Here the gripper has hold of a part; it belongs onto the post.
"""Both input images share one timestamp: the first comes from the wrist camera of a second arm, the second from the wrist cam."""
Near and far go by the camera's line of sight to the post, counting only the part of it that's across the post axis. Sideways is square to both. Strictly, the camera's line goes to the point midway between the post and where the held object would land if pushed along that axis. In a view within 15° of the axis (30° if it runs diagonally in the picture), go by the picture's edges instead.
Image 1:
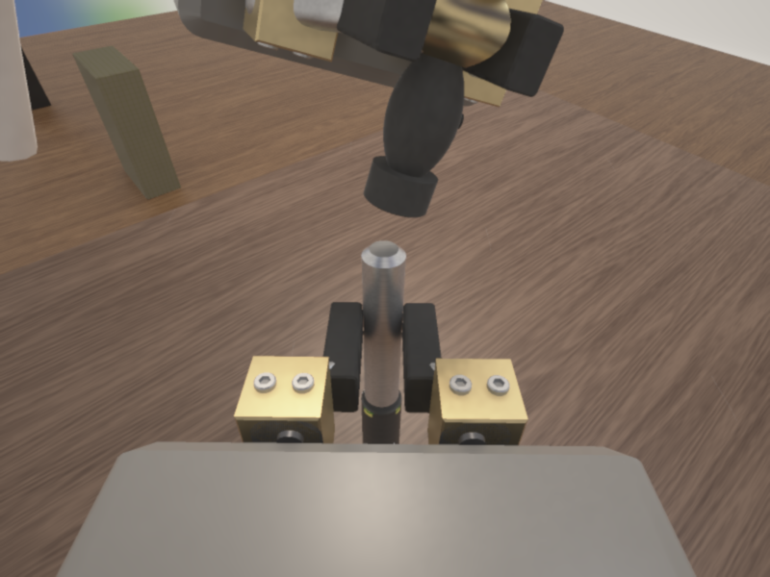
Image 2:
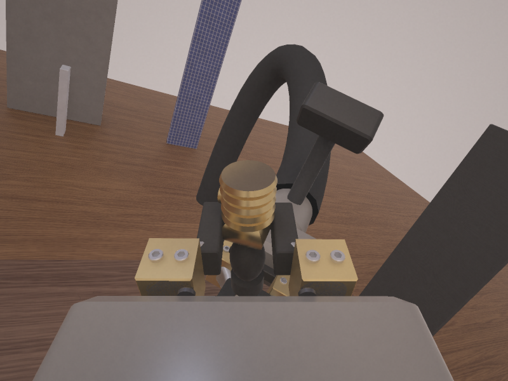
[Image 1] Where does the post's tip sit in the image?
(383, 248)
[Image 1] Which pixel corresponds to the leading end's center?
(394, 202)
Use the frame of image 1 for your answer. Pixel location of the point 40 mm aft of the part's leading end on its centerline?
(454, 18)
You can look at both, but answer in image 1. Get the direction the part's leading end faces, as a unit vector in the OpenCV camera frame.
[-0.29, 0.82, 0.49]
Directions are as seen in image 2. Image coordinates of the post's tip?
(243, 302)
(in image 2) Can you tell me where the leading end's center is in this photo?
(247, 283)
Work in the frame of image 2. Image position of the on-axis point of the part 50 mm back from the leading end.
(248, 208)
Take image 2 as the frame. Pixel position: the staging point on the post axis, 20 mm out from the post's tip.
(255, 279)
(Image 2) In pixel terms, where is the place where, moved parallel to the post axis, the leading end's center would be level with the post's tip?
(239, 299)
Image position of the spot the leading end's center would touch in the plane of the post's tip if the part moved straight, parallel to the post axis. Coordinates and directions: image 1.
(393, 249)
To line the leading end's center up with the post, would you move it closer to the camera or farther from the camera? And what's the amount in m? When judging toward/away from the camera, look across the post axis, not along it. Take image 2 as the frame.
closer, 0.0004 m
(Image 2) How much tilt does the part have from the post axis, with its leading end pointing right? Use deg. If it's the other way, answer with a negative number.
16
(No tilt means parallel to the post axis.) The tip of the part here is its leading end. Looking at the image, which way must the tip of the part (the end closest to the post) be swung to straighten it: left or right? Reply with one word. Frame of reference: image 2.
left
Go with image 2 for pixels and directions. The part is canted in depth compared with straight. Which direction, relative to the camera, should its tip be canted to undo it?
Toward the camera
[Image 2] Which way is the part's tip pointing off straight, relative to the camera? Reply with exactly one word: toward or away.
away
